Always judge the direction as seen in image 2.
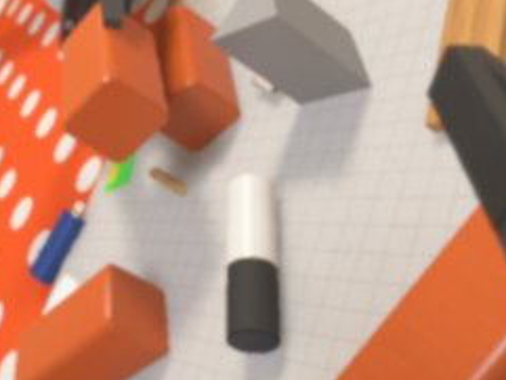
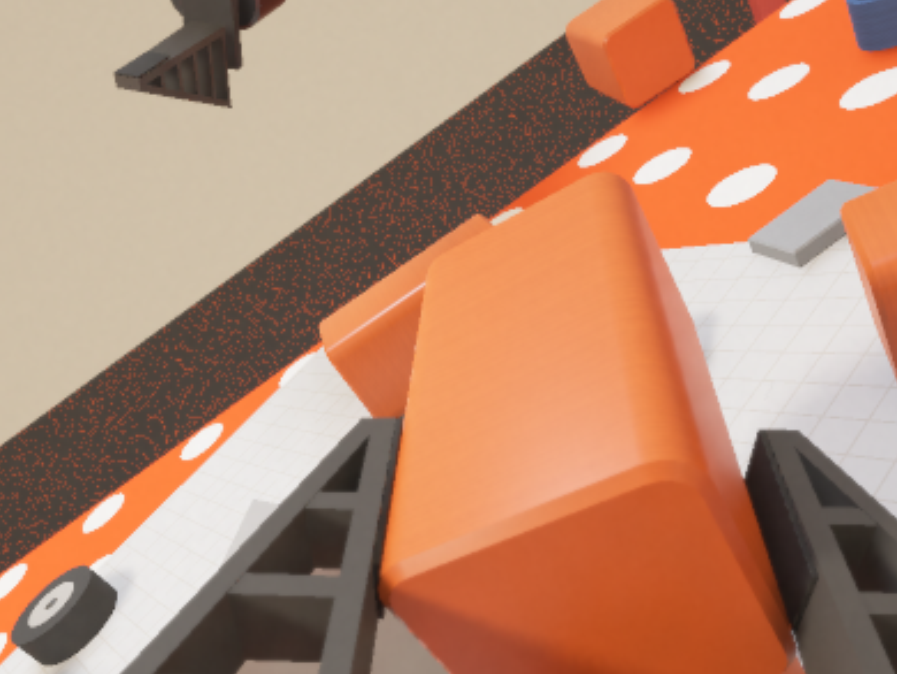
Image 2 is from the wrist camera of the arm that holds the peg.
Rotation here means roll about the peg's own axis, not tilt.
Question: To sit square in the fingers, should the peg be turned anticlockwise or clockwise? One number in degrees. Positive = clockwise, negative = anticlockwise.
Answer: 30.9
